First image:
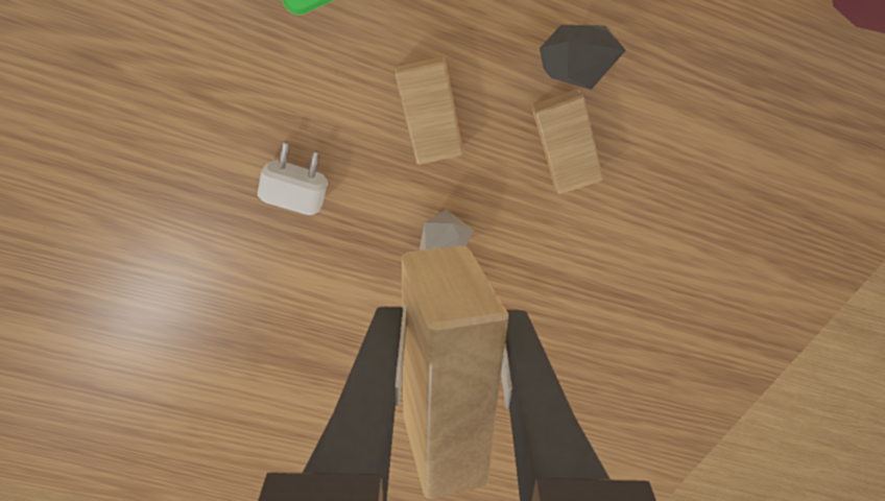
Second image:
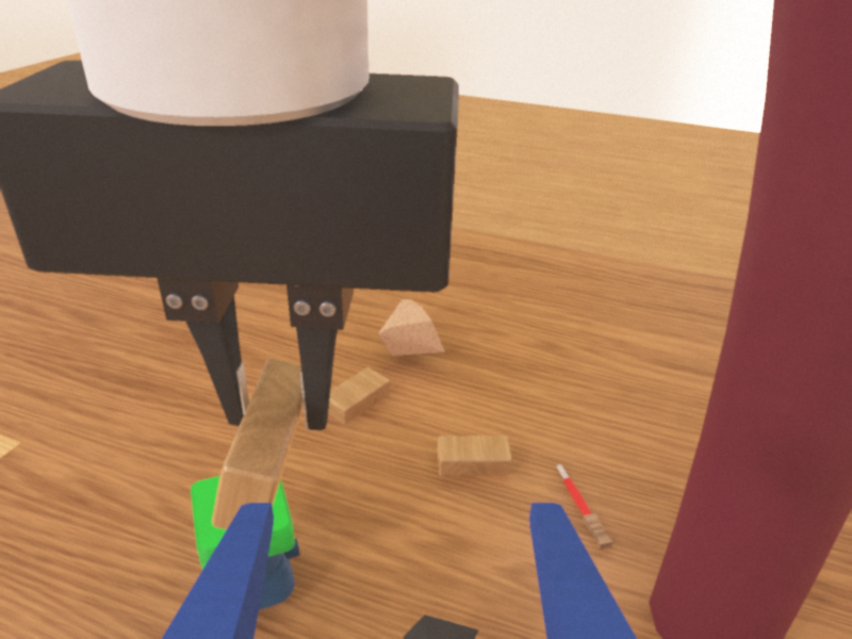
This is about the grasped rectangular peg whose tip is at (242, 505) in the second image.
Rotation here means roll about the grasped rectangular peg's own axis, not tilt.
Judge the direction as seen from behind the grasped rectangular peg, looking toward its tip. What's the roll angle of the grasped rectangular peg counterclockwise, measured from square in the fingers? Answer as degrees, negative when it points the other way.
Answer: +15

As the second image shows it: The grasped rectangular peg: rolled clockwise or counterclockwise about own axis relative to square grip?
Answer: clockwise
